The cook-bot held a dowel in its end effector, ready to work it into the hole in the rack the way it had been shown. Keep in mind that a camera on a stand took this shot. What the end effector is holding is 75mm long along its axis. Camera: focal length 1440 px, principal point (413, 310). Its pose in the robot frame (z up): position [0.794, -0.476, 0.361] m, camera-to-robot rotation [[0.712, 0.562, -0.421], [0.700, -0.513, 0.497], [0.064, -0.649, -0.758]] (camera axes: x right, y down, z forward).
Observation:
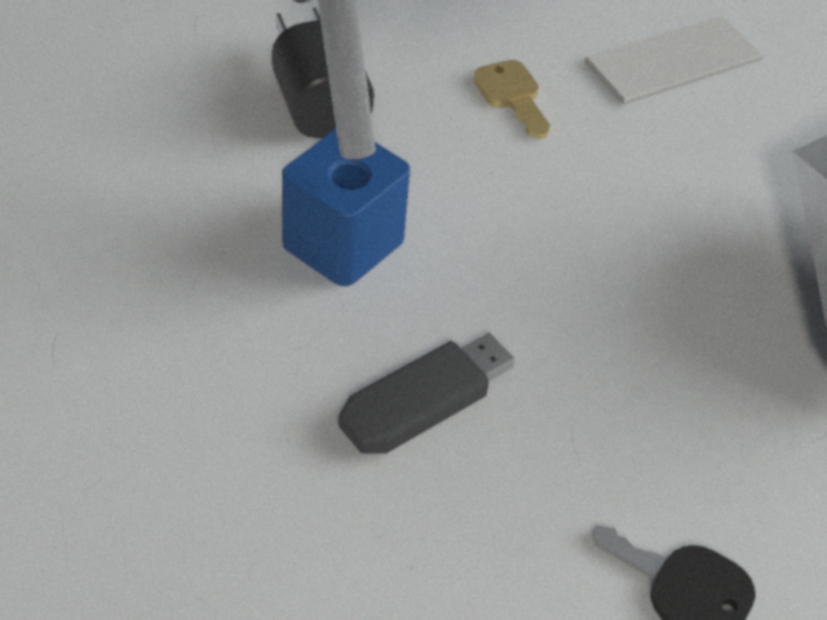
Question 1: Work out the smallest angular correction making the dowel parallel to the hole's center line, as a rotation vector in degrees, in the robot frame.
[7, 20, 0]

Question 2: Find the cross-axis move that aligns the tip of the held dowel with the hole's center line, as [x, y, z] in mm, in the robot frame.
[-4.5, 1.7, 0.0]

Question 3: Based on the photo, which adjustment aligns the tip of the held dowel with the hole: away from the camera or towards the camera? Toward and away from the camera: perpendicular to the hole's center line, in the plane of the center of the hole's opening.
away

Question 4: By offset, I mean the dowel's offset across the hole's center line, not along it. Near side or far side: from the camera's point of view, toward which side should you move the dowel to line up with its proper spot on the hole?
Far side

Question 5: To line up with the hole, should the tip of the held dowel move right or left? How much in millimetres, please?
left, 2.0 mm

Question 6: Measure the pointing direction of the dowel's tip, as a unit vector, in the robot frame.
[0.35, -0.12, -0.93]

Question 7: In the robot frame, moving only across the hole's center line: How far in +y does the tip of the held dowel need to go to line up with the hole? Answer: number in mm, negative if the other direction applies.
+1.7

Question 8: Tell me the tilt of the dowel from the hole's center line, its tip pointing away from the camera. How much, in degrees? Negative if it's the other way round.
-19

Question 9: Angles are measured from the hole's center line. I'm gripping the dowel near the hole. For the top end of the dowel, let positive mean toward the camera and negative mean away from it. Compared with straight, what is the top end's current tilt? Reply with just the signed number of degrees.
-19

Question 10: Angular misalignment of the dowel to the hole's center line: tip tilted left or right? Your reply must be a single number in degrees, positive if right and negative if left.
+10

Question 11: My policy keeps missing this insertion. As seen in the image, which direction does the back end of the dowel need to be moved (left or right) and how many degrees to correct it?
Right, 10 degrees

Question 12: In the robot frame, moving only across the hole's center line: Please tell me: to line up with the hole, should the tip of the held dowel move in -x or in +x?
-x
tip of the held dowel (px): (357, 151)
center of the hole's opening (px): (349, 174)
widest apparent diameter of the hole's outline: 37 px
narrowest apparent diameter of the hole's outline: 25 px
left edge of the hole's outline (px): (331, 173)
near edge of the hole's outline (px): (349, 187)
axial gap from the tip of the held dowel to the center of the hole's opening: 13.5 mm
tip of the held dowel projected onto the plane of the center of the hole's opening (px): (356, 185)
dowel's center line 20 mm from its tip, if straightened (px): (360, 97)
